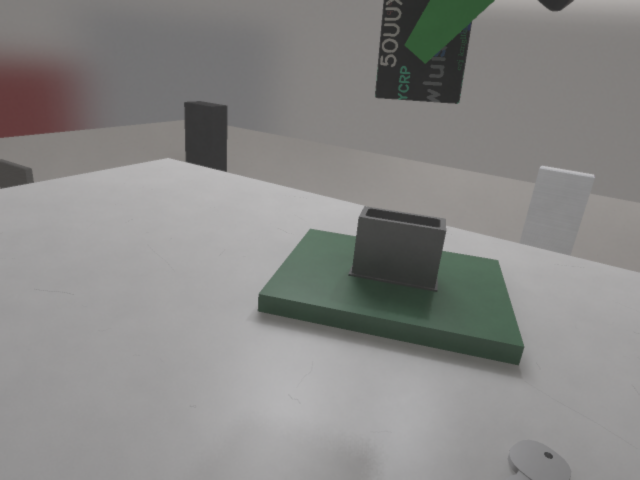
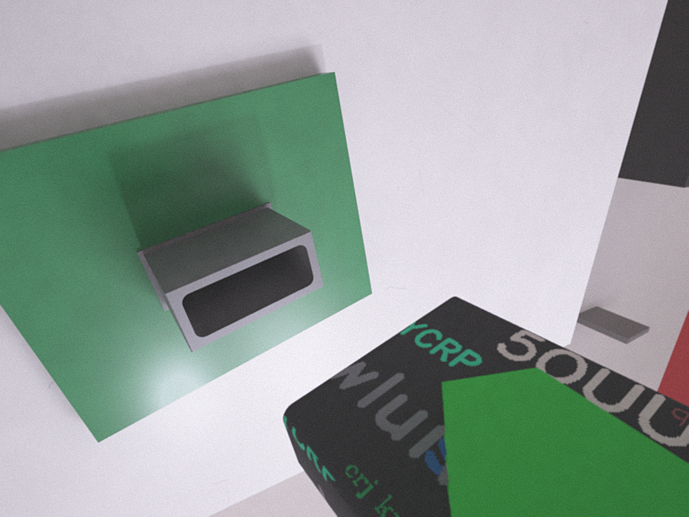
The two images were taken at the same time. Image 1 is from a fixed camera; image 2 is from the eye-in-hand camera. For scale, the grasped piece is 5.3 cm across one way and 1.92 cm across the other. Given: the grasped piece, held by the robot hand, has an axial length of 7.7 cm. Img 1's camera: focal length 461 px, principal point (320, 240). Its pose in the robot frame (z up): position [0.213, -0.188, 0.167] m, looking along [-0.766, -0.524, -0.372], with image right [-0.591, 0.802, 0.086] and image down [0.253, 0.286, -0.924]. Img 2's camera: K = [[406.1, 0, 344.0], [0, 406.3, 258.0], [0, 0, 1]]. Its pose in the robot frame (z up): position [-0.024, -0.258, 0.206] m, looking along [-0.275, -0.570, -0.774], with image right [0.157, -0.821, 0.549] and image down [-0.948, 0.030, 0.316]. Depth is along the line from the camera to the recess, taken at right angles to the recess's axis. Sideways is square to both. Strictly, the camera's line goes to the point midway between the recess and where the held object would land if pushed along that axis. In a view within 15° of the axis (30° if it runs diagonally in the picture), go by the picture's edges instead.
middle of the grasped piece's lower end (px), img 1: (416, 100)
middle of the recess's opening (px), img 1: (403, 217)
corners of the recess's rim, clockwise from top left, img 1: (368, 208), (440, 219), (440, 228), (364, 216)
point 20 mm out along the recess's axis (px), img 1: (407, 191)
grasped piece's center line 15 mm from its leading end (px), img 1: (419, 75)
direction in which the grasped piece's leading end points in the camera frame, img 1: [-0.05, 0.93, 0.36]
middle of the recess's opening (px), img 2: (253, 289)
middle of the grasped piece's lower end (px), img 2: (384, 373)
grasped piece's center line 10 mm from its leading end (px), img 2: (413, 396)
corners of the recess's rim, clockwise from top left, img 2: (178, 297), (305, 242), (315, 282), (198, 340)
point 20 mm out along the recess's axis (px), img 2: (273, 309)
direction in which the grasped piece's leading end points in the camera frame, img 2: [-0.58, -0.30, 0.76]
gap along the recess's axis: 84 mm
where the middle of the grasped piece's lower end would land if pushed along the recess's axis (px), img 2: (252, 260)
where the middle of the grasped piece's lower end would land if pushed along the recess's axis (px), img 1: (397, 222)
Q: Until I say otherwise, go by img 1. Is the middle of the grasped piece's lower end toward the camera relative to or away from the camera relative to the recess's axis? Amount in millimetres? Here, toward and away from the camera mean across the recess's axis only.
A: toward, 12 mm
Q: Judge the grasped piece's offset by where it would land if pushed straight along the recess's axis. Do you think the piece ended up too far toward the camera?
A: Yes
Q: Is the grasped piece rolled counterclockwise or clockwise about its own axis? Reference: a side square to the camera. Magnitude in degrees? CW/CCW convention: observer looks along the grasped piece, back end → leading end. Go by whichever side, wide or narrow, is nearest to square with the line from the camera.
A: clockwise, 1.7 deg
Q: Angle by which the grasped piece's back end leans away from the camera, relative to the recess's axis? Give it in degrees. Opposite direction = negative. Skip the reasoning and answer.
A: 0.1
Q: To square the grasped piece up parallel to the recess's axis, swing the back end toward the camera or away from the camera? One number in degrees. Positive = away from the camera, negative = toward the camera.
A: -0.1
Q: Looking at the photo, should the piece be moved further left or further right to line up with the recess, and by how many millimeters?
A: Further right, 4 mm
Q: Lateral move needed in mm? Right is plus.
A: 4 mm
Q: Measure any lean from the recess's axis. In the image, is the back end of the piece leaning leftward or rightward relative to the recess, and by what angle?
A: Leftward, 2.0°
